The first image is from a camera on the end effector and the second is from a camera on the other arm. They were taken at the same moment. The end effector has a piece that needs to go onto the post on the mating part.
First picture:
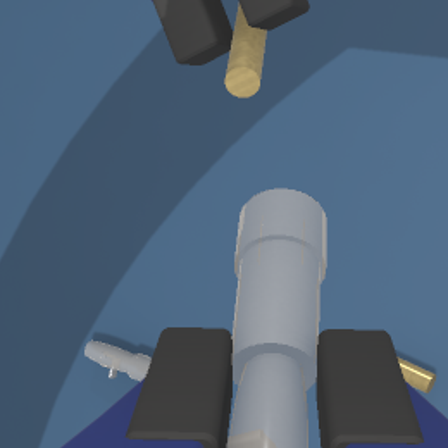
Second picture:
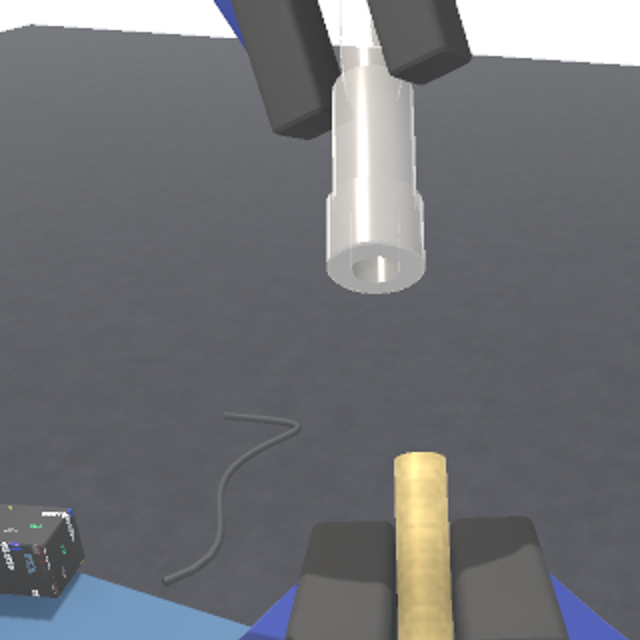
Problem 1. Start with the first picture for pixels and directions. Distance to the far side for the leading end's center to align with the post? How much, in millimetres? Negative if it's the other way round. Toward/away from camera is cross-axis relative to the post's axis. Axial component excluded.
-4

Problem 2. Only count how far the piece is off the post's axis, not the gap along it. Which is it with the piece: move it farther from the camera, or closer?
Move it closer to the camera, 4 mm.
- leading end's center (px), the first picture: [283, 220]
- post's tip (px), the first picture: [242, 82]
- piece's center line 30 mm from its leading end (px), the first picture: [272, 378]
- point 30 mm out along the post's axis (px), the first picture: [225, 193]
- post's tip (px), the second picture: [420, 460]
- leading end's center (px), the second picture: [375, 270]
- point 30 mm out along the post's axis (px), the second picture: [412, 236]
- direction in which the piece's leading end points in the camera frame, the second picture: [0.03, 0.94, -0.33]
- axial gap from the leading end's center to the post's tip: 30 mm
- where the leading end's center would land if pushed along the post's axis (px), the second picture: [380, 484]
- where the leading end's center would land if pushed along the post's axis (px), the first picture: [292, 107]
